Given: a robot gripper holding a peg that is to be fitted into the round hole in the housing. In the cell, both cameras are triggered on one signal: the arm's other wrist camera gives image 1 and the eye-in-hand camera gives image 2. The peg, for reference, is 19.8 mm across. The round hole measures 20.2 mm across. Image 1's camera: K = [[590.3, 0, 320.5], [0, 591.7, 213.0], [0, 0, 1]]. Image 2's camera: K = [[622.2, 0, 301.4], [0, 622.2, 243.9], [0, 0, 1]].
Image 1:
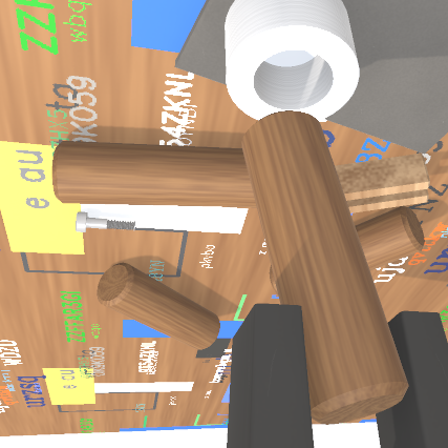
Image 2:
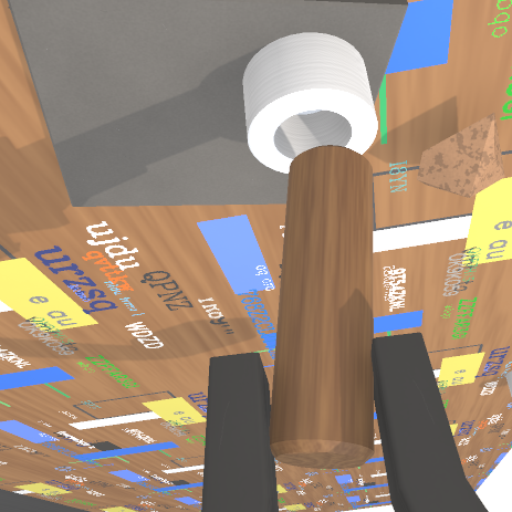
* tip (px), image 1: (280, 133)
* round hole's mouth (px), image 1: (293, 81)
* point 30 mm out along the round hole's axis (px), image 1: (304, 176)
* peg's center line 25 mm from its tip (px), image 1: (305, 220)
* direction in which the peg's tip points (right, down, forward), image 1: [-0.26, -0.83, 0.49]
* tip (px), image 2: (330, 166)
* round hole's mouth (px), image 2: (313, 136)
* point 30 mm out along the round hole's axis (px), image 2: (328, 237)
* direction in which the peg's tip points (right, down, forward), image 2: [0.05, -0.87, 0.49]
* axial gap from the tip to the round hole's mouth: 14 mm
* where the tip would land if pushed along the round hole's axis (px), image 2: (323, 122)
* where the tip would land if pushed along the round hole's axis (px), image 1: (276, 93)
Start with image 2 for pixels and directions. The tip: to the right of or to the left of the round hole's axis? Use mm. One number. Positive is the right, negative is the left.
3
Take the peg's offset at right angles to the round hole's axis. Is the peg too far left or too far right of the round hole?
right
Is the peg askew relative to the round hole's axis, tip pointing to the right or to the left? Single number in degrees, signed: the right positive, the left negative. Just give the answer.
9
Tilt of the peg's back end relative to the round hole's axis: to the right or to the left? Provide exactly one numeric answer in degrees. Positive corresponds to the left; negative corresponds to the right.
9
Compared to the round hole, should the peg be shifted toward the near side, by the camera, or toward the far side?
Toward the far side, 5 mm.
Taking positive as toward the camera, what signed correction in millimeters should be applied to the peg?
-5 mm
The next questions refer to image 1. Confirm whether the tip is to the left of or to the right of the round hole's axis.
left
